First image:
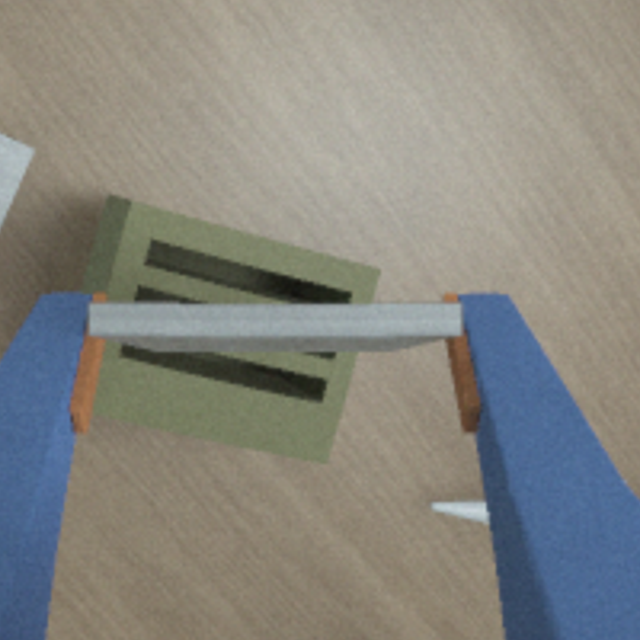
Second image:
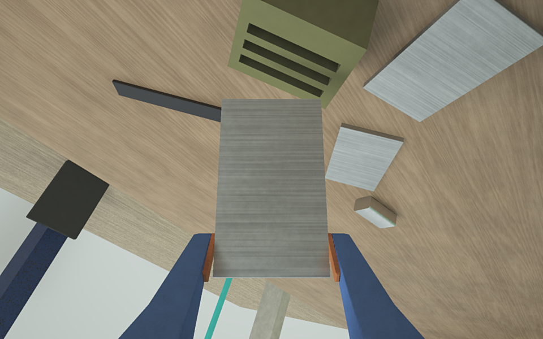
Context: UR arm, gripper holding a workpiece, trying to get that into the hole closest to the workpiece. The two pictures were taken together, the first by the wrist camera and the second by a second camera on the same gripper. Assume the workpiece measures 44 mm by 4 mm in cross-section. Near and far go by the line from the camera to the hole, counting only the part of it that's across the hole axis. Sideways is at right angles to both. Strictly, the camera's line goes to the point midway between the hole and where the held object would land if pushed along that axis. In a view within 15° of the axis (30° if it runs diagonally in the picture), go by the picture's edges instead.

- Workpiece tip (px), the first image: (275, 342)
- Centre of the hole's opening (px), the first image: (238, 324)
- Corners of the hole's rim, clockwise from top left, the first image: (138, 284), (340, 336), (333, 360), (131, 310)
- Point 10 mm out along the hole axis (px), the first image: (251, 332)
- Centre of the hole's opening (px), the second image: (287, 63)
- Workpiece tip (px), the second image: (271, 100)
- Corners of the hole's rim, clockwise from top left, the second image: (244, 39), (332, 78), (327, 85), (242, 47)
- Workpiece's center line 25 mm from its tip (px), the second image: (271, 152)
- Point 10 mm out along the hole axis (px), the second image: (281, 77)
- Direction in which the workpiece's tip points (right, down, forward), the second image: [0.00, -0.95, 0.32]
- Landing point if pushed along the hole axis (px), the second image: (286, 63)
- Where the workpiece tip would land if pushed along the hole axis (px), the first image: (240, 322)
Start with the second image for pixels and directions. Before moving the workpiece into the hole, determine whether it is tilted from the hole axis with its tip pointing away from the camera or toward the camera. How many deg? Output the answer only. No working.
8 degrees toward
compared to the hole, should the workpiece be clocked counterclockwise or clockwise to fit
clockwise
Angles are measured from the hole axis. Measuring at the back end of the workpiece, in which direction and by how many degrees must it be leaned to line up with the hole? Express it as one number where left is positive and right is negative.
+19°
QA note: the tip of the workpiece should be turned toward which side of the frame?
Right
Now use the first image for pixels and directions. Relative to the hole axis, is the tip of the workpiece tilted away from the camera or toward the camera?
Away
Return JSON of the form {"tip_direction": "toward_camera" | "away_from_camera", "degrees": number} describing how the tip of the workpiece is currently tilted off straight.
{"tip_direction": "away_from_camera", "degrees": 21}
